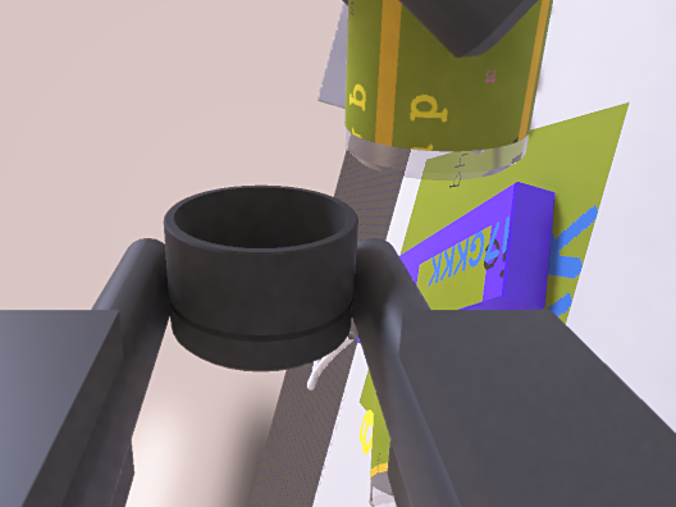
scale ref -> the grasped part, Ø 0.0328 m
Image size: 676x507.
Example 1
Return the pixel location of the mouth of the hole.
(261, 213)
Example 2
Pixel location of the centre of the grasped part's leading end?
(430, 153)
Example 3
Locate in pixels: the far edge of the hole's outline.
(272, 187)
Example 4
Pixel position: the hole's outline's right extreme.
(348, 218)
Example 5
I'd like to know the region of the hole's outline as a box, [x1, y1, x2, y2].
[173, 187, 348, 248]
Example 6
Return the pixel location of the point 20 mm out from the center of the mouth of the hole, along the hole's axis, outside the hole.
(261, 110)
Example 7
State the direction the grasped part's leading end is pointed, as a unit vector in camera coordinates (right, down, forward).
[0.04, 0.89, 0.46]
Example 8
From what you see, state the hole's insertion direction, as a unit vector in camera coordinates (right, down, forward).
[0.00, 0.91, 0.40]
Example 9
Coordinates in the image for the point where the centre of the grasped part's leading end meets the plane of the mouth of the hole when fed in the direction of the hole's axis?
(424, 210)
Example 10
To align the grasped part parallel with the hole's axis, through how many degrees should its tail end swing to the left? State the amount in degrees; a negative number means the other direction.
-1
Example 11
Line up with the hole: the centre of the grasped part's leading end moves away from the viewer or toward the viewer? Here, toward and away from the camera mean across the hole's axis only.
toward
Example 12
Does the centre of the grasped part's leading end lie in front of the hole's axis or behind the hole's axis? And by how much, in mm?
6.7 mm behind
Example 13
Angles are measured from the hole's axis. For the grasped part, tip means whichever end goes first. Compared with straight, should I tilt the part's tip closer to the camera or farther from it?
Closer to the camera.
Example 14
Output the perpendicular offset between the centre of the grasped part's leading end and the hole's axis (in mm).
32.4
